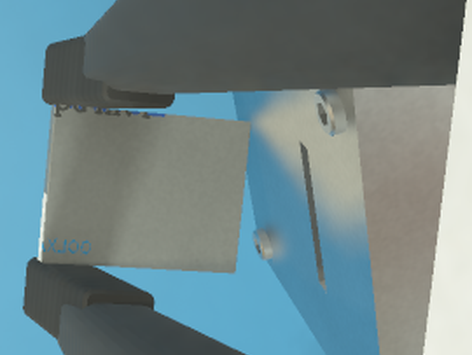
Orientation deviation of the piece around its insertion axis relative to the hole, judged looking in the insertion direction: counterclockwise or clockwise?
counterclockwise

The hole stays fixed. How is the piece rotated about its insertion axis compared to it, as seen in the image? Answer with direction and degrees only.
counterclockwise 25 degrees

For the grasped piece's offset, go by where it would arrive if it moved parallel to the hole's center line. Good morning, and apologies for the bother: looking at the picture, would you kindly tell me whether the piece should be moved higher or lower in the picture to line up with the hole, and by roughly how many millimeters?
Lower, by 6.2 mm

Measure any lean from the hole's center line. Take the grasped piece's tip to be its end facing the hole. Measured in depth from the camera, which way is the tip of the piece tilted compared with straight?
Away from the camera

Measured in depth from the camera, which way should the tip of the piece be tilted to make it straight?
Toward the camera

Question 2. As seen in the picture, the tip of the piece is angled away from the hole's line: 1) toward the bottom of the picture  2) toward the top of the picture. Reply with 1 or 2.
1

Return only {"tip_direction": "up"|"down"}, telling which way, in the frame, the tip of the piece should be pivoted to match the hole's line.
{"tip_direction": "up"}

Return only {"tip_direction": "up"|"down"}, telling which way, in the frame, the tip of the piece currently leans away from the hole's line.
{"tip_direction": "down"}

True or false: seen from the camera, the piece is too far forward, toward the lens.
False

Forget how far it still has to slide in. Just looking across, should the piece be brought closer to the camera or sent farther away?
closer
